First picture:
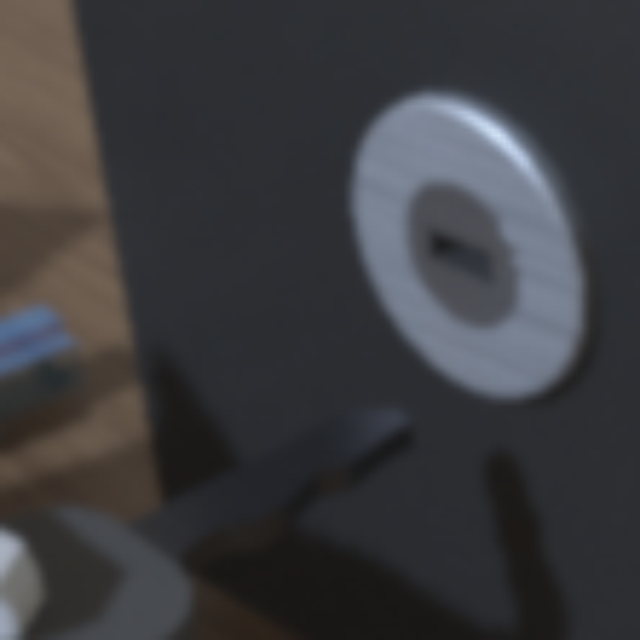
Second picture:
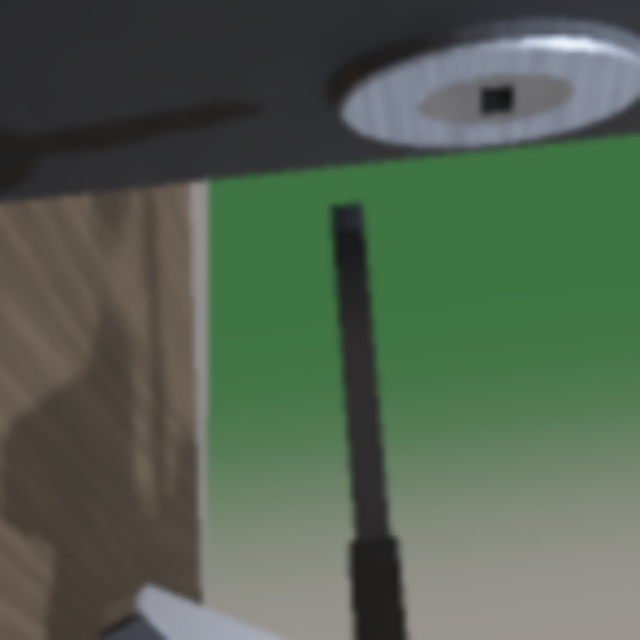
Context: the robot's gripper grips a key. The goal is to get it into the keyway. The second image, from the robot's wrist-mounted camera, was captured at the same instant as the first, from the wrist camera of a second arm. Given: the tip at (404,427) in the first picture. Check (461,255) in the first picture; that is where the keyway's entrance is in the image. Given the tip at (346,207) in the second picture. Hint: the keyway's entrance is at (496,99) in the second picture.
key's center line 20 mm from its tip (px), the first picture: (217,525)
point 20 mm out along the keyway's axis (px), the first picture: (285,349)
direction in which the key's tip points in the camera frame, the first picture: [0.70, -0.43, 0.57]
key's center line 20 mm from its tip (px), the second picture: (366,456)
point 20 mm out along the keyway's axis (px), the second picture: (524,338)
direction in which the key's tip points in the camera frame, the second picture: [-0.11, -0.88, 0.45]
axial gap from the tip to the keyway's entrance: 7.9 mm
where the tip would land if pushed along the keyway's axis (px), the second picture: (339,115)
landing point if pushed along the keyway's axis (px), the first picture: (468,390)
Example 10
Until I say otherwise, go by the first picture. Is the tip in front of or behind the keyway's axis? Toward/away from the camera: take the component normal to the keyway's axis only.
behind
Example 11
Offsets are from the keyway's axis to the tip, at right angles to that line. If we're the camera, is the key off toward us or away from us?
away from us
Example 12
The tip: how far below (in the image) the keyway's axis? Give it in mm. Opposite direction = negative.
10.3
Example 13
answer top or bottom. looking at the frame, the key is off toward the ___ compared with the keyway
bottom
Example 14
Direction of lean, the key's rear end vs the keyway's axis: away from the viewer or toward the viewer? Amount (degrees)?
3 deg away
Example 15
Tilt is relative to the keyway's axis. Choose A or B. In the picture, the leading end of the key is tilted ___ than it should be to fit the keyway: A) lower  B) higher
A
